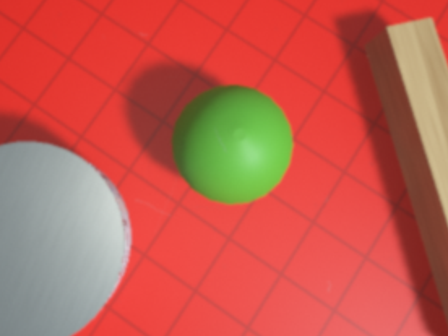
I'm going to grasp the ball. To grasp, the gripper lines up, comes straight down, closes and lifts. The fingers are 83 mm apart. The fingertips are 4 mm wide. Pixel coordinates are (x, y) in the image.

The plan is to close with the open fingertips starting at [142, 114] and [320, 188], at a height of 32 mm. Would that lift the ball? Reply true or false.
true
